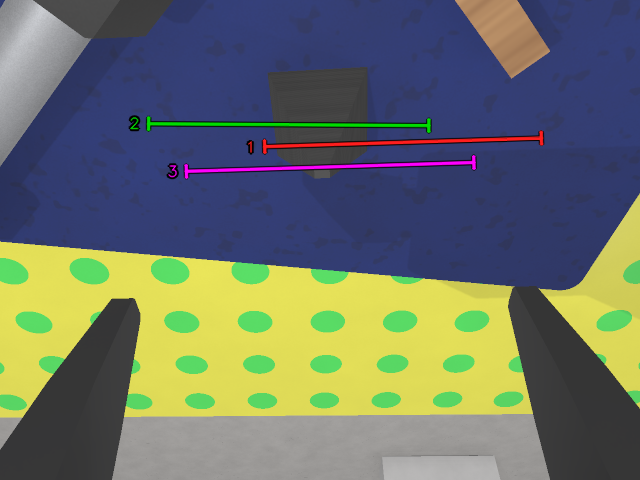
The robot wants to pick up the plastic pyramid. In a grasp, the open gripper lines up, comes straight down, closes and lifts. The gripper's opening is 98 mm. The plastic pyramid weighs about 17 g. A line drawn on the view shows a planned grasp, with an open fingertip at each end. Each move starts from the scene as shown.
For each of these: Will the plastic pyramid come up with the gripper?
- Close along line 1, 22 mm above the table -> Yes
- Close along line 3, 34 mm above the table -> Yes
